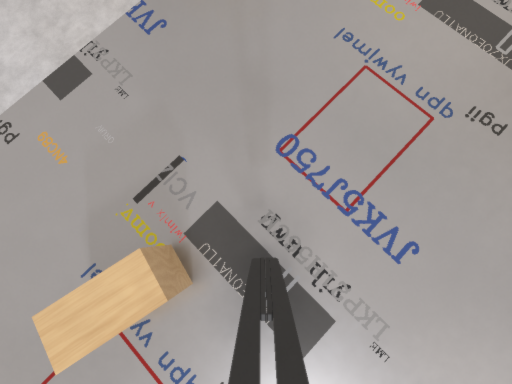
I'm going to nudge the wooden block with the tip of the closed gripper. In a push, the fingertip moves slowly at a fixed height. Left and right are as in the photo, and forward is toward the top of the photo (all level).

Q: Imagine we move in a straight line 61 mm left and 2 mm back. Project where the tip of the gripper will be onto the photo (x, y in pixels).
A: (147, 264)

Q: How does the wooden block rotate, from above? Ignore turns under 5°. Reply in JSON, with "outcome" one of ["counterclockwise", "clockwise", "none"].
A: {"outcome": "counterclockwise"}

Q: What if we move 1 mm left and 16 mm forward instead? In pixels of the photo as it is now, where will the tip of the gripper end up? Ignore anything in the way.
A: (262, 228)

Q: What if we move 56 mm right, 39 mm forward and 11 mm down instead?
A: (360, 188)

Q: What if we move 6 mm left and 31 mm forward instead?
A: (254, 201)

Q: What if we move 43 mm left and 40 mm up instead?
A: (142, 272)
